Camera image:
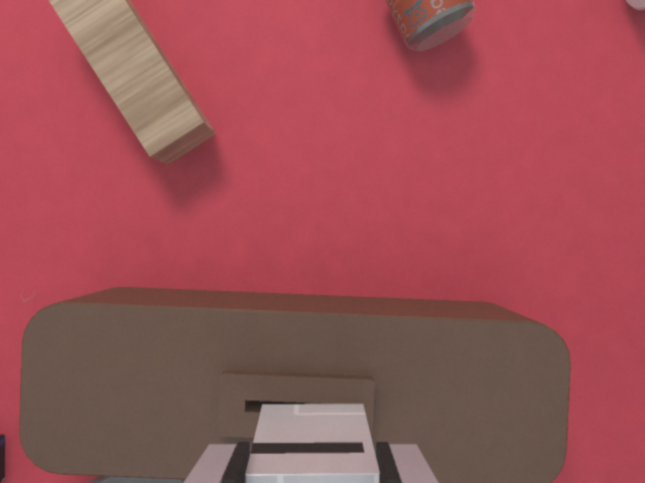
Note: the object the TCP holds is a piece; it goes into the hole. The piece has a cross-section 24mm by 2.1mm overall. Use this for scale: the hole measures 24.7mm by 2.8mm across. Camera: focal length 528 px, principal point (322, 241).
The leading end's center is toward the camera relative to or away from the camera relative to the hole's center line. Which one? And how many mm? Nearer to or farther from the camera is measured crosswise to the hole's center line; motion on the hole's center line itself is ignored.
Toward, 0.5 mm
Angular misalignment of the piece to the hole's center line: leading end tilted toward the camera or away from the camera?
Toward
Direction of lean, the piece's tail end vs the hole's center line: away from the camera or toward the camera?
Away
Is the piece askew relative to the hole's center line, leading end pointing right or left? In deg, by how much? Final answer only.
Left, 1°
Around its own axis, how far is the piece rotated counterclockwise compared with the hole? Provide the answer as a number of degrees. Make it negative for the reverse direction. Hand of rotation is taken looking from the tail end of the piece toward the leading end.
2
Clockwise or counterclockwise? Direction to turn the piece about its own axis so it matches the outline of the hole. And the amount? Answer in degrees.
Clockwise, 2°
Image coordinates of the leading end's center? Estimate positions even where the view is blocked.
(312, 408)
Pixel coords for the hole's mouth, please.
(296, 408)
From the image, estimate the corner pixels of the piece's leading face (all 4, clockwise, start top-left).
(262, 404), (363, 403), (362, 412), (262, 412)
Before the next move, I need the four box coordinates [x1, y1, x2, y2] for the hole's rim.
[244, 400, 348, 416]
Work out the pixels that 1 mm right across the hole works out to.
4.2
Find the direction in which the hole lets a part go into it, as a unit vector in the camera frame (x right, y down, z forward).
[0.00, -0.02, 1.00]
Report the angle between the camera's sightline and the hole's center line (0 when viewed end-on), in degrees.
19°
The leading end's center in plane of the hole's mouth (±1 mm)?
Yes
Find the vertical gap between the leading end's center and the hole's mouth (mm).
0.4 mm
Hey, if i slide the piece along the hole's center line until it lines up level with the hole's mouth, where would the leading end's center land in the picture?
(312, 407)
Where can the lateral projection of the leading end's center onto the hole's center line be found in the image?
(296, 408)
